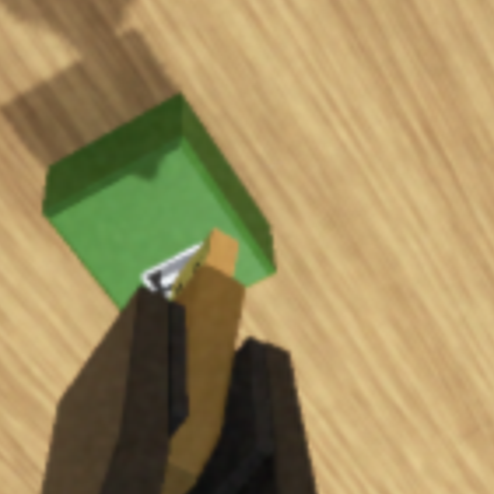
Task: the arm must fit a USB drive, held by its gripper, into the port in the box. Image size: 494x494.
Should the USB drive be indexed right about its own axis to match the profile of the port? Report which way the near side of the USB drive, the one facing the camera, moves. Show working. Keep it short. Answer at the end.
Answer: Across its tip, its midline runs from [193, 253] to [219, 267]
Matched to the port, that would run from [198, 249] to [213, 271]
So it's rolled about 28° left
So: yes
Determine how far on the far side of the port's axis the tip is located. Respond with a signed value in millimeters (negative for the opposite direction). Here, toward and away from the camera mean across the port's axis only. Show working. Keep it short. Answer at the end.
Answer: Tip at [206, 260], port at [184, 269]
Gap along the axis ≈ 14.5 mm
Pushed straight in, it lands at [203, 208]
Its miss has a component of 60.5 px to the near side
Scale that way ≈ 5.27 px/mm
Offset = 60.5 / 5.27 = 11.5 mm
So: -11.5
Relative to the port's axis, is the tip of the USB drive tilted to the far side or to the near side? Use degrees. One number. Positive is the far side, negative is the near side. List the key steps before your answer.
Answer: Tip at [206, 260]
10 mm back along its center line: [196, 303]
If it were straight, that would be at [208, 300]
The difference has a component of 3.2 px to the far side
At about 5.7 px/mm, that's 3.2 / 5.7 = 0.6 mm
Its back end leans asin(0.6 / 10) = 3° that way, so its tip points to the near side
So: -3
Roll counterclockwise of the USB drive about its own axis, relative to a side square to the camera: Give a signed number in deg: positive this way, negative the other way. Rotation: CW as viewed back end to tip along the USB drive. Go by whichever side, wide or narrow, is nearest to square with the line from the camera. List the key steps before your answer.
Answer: Across its tip, its midline runs from [193, 253] to [219, 267]
Square to the camera, that would run from [191, 257] to [221, 264]
So it's rolled about 21° clockwise
So: -21
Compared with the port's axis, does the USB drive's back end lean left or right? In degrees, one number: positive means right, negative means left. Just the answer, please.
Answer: -9
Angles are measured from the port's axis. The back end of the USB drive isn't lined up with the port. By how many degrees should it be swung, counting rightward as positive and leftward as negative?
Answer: +9°
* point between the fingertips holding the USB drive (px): [172, 378]
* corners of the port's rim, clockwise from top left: [144, 275], [209, 242], [224, 263], [160, 296]
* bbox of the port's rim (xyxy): [144, 242, 224, 296]
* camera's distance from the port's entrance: 21.1 cm
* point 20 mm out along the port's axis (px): [186, 345]
